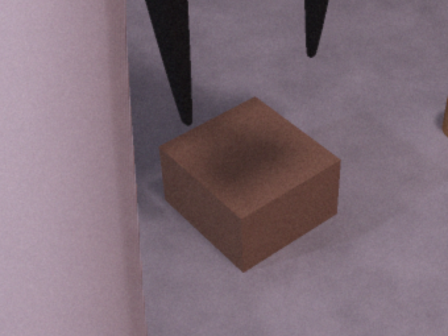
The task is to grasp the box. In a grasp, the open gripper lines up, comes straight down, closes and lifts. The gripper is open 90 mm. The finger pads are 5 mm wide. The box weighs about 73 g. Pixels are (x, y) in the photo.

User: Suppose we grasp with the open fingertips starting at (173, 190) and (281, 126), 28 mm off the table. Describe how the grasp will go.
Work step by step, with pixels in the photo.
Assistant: Way in: clear.
The fingers overlap it by 18 mm from their tips.
Width at the pads: 76 mm
Once gripped, the pads press on it head-on.
Weight: about 73 g
Center of mass: (249, 180), 21 mm horizontally from the middle of where it's gripped
The pads can hold that.
Answer: It's held firmly, and lifts cleanly.
